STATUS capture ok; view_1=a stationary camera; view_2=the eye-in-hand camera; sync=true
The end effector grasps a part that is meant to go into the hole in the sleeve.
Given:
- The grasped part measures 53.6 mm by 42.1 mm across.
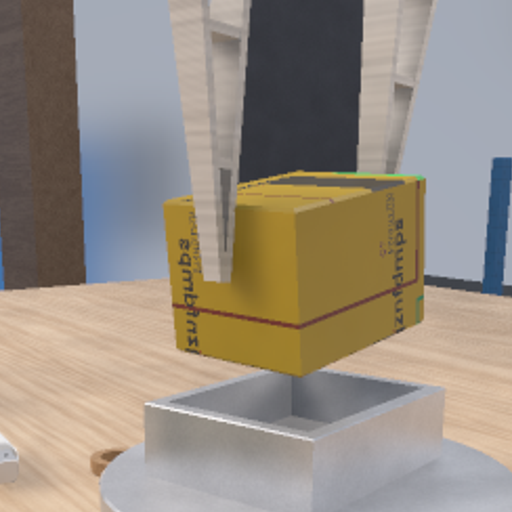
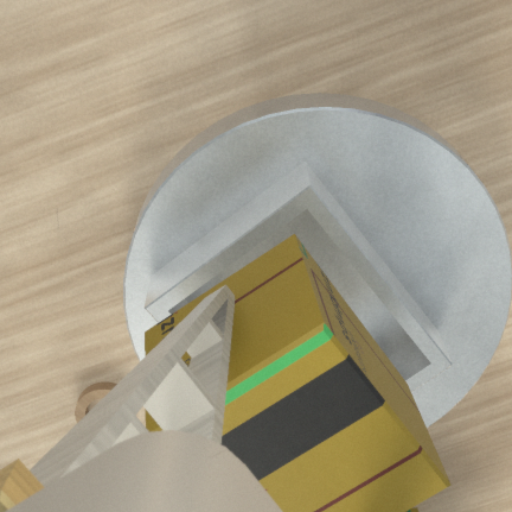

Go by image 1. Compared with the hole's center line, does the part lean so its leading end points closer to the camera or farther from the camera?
Farther
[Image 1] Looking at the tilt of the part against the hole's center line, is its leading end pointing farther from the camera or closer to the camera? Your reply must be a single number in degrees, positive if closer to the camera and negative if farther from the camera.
-7
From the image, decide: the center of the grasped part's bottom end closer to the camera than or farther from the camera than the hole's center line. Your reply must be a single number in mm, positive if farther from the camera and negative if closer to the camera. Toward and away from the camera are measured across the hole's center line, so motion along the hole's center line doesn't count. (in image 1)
6.7
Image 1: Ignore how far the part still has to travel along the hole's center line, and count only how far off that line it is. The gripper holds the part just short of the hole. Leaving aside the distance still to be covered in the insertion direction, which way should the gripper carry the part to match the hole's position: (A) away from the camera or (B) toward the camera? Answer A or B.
B
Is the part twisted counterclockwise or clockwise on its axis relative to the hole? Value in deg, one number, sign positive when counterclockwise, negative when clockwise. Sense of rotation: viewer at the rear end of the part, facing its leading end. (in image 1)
-4
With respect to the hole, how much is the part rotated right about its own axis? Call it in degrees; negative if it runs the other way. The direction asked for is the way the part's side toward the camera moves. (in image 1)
-4
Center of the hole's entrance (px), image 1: [299, 394]
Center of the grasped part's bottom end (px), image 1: [302, 337]
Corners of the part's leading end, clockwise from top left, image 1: [181, 351], [303, 305], [419, 323], [300, 377]
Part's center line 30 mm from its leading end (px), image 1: [297, 225]
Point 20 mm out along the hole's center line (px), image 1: [300, 320]
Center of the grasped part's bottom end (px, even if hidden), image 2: [281, 356]
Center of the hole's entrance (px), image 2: [303, 337]
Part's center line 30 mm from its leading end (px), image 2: [300, 435]
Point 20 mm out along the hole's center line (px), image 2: [308, 377]
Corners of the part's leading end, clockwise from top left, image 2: [150, 330], [292, 236], [401, 381], [272, 460]
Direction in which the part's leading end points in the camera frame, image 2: [-0.16, -0.50, 0.85]
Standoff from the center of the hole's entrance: 14.3 mm
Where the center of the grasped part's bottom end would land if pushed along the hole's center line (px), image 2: [279, 329]
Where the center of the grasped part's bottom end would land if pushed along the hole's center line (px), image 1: [301, 388]
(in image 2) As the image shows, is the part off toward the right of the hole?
No
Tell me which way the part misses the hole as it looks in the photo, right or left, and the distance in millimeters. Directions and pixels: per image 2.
Left, 5.9 millimeters
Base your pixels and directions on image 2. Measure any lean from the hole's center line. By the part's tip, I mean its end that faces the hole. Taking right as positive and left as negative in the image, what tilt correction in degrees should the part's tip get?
5°
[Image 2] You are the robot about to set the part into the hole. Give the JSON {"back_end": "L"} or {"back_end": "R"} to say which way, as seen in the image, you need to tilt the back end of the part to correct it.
{"back_end": "L"}
